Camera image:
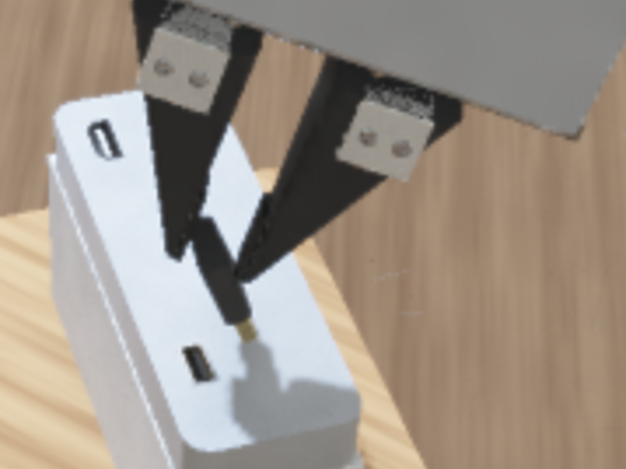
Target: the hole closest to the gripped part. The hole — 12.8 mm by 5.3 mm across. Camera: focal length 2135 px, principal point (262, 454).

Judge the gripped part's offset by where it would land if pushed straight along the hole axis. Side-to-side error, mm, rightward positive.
12 mm
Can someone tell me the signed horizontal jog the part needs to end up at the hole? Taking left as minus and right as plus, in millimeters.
-12 mm
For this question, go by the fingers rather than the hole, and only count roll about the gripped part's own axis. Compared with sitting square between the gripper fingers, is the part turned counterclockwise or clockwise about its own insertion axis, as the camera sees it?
Counterclockwise
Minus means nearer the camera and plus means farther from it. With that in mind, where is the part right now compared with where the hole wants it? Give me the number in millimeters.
+11 mm
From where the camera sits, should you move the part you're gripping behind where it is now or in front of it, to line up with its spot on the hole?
In front
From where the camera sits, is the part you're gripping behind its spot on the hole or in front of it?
Behind
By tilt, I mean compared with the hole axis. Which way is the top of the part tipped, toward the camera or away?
toward
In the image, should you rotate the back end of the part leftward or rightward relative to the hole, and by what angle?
Rightward, 19°
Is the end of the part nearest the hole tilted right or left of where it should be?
right
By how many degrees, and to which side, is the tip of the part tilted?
19° to the right
